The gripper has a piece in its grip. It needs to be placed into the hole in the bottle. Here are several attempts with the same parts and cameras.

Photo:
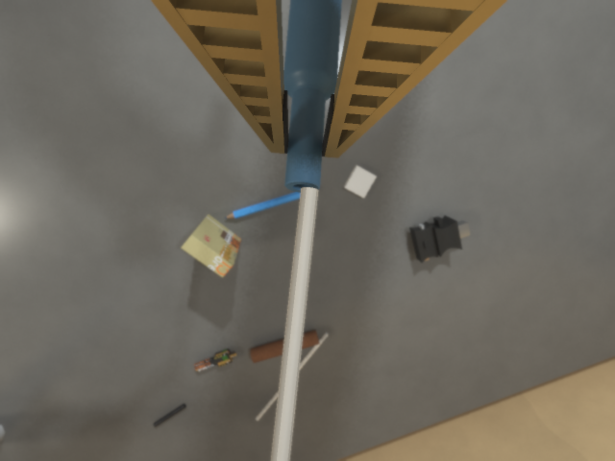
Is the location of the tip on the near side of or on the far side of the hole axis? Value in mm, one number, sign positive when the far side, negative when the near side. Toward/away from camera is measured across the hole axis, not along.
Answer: -5
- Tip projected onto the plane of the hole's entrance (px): (310,183)
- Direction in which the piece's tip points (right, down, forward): [0.11, -0.99, 0.10]

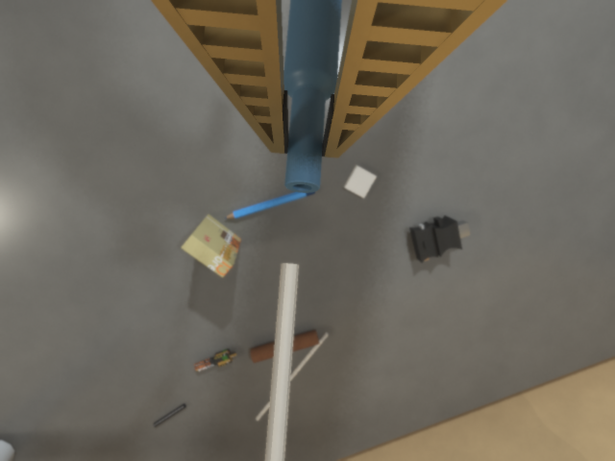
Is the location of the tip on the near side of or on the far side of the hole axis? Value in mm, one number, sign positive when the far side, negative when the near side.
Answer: -1
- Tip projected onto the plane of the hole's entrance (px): (296,186)
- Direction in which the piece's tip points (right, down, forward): [0.07, -0.98, 0.18]

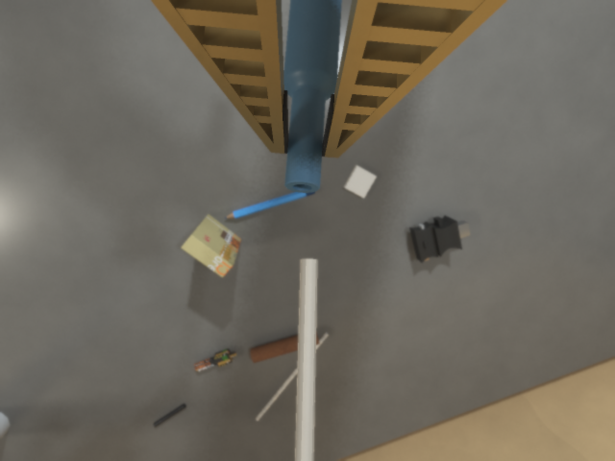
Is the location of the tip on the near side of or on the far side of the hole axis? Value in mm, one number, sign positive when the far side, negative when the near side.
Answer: 0
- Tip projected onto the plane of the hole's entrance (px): (313,188)
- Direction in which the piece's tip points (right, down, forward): [0.02, -0.99, 0.15]

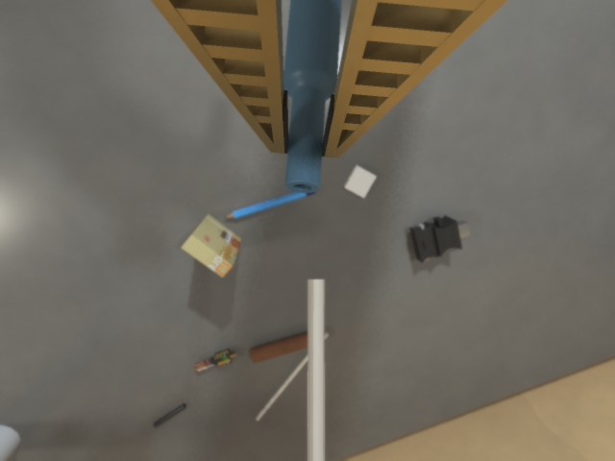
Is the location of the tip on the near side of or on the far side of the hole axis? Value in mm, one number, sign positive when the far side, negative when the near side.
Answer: 8
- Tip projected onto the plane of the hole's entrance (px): (321,196)
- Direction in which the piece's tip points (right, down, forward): [0.01, -0.99, 0.13]

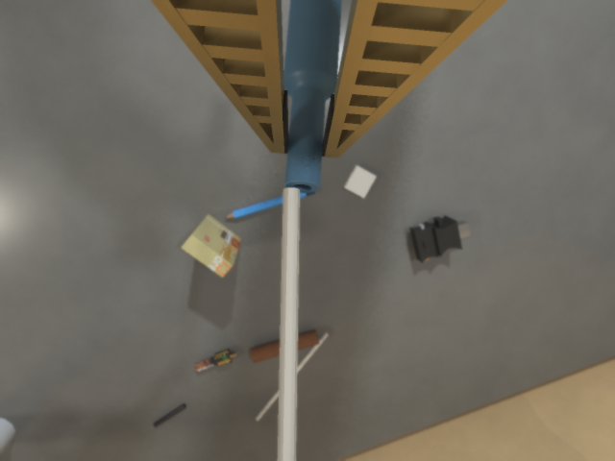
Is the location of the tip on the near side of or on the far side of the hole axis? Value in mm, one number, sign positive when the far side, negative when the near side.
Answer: 1
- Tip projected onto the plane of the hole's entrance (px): (291,188)
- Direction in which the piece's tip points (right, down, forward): [0.01, -0.99, 0.14]

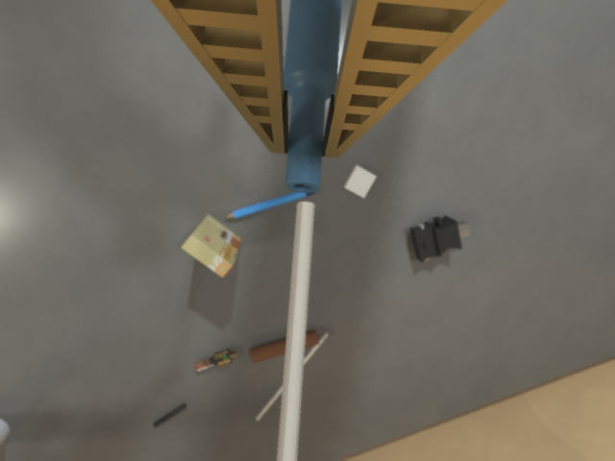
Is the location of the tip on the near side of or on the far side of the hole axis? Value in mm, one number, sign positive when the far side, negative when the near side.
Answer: -3
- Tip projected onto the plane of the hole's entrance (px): (307,185)
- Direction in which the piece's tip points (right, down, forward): [0.07, -0.98, 0.17]

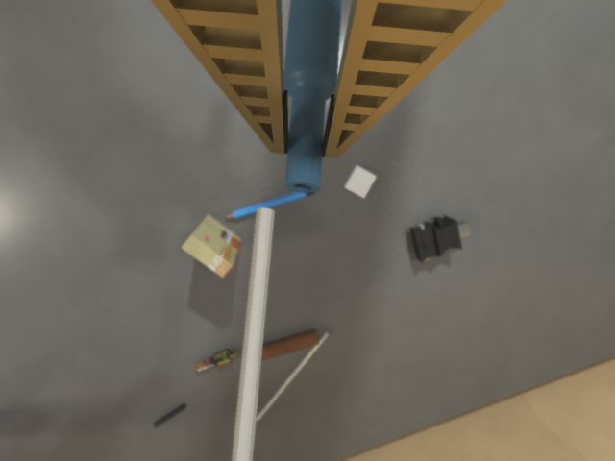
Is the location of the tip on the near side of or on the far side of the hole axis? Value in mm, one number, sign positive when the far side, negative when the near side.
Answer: -3
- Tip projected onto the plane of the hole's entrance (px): (268,181)
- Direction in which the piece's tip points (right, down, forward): [0.07, -0.98, 0.18]

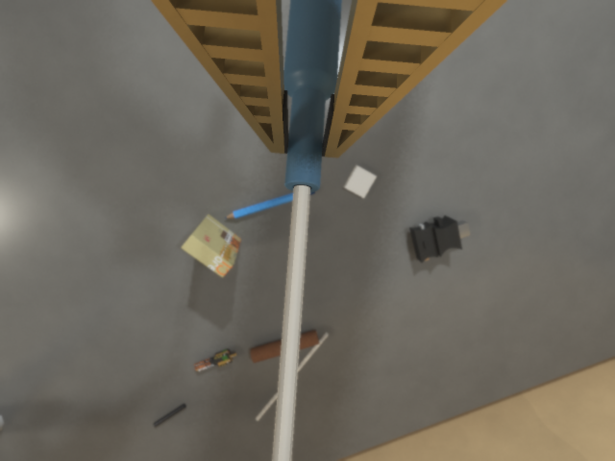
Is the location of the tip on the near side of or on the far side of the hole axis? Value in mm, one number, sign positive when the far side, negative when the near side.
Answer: 0
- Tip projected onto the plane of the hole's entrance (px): (302,187)
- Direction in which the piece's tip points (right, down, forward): [0.07, -0.98, 0.18]
